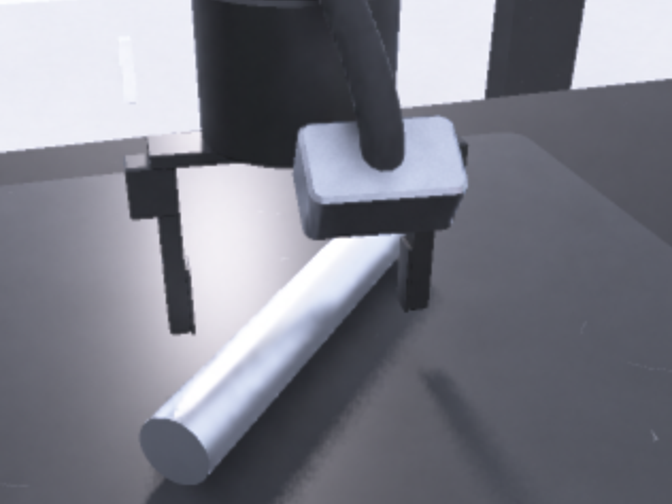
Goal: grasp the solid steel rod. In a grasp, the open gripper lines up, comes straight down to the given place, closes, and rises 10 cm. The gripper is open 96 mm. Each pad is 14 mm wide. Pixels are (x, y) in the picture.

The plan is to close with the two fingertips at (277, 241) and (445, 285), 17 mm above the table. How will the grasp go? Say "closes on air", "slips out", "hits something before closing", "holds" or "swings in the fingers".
swings in the fingers
